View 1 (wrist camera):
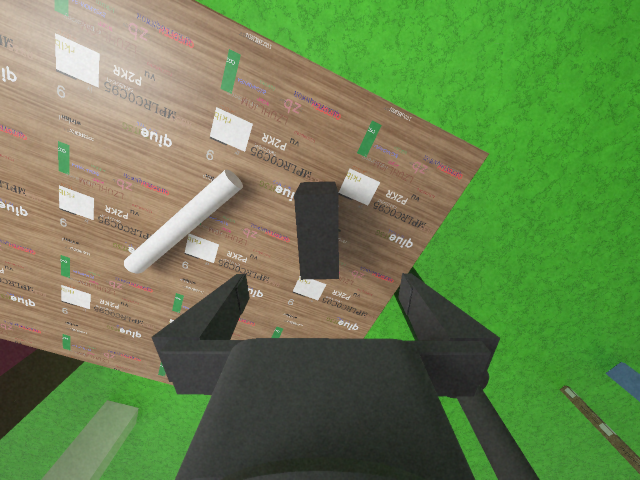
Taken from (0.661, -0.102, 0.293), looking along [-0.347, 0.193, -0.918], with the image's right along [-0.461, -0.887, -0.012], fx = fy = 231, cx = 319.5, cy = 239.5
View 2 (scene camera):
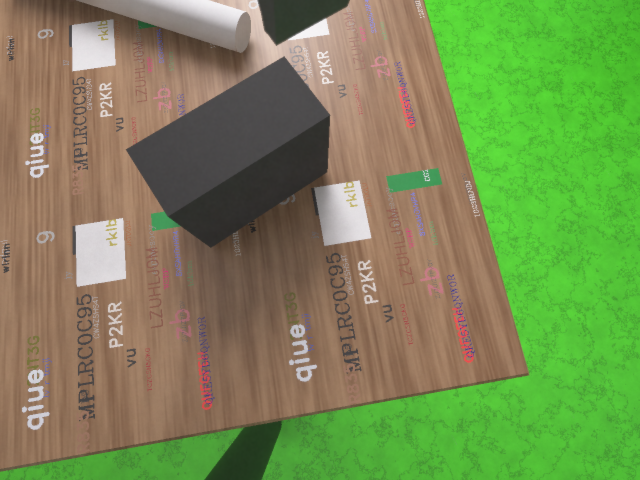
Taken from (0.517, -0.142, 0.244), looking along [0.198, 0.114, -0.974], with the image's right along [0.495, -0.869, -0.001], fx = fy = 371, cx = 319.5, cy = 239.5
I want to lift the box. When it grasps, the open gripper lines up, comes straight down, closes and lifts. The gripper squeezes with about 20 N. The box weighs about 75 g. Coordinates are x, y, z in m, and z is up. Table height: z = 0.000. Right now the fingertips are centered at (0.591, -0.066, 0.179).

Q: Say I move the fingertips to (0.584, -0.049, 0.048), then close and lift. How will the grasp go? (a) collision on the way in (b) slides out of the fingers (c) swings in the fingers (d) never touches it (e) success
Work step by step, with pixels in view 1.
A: Open fingertips: (273, 229) and (352, 229)
Their height above the table: 0.048 m
Way in: clear.
The fingers overlap it by 0.025 m from their tips.
Width at the pads: 0.043 m
Once gripped, the pads press on it head-on.
Weight: about 75 g
Center of mass: (318, 228), 0.003 m horizontally from the middle of where it's gripped
The pads can hold that.
Answer: e
